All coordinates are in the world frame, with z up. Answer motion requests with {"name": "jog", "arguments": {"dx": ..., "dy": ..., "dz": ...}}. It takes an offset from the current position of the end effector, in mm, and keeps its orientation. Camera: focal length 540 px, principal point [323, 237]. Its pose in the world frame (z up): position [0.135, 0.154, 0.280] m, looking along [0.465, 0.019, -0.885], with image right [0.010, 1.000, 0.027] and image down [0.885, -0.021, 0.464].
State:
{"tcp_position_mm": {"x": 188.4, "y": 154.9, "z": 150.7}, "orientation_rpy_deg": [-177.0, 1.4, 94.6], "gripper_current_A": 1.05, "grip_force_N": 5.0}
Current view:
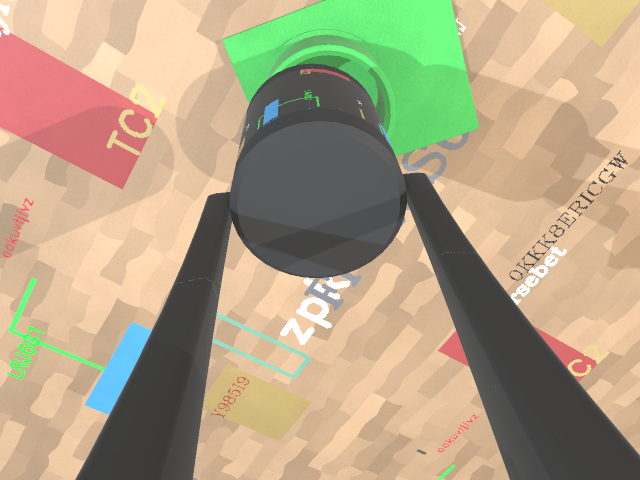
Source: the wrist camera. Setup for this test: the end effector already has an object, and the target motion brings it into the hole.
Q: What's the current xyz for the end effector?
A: {"x": 188.4, "y": 154.9, "z": 150.7}
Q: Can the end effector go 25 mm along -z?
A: {"name": "jog", "arguments": {"dx": 0.0, "dy": 0.0, "dz": -25.0}}
